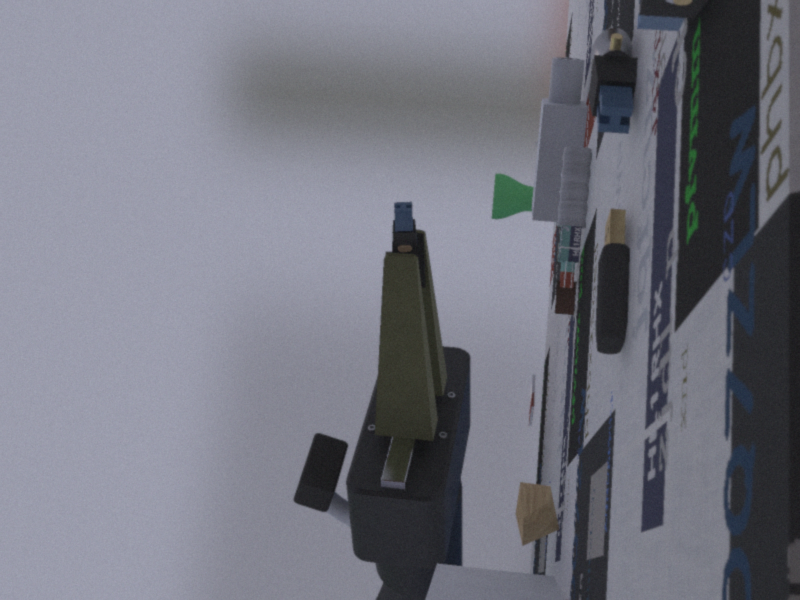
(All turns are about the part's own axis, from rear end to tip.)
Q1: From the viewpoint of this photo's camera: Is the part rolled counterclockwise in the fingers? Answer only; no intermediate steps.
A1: Yes
